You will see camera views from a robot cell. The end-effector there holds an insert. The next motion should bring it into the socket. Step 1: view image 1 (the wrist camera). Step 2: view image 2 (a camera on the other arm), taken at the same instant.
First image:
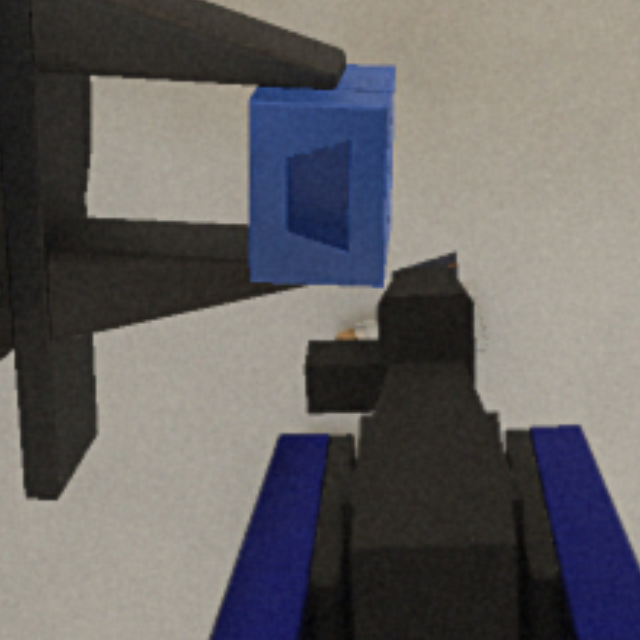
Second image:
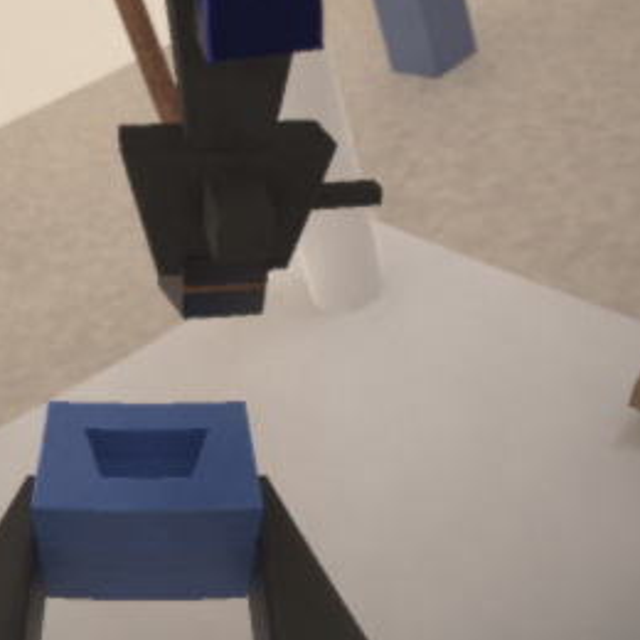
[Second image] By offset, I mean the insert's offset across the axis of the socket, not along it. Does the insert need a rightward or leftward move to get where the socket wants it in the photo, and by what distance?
Leftward, 8.7 mm
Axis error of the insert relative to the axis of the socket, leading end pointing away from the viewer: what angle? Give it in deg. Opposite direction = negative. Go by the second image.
-2
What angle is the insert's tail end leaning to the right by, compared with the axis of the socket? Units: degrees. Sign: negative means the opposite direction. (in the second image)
0
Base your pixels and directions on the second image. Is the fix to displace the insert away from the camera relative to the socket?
No
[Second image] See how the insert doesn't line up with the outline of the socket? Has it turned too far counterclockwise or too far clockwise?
counterclockwise
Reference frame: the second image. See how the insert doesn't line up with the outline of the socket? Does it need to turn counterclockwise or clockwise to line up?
clockwise
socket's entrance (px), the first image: (317, 197)
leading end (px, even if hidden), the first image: (425, 305)
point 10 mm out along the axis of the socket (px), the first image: (309, 223)
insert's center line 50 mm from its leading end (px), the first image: (433, 546)
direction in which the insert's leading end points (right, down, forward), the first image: [0.00, -0.29, 0.96]
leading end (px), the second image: (217, 301)
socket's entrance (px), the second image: (147, 451)
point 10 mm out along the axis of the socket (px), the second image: (147, 397)
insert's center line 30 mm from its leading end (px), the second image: (227, 93)
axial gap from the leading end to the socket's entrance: 13.3 mm
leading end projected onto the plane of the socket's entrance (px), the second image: (213, 372)
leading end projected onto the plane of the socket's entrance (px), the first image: (427, 265)
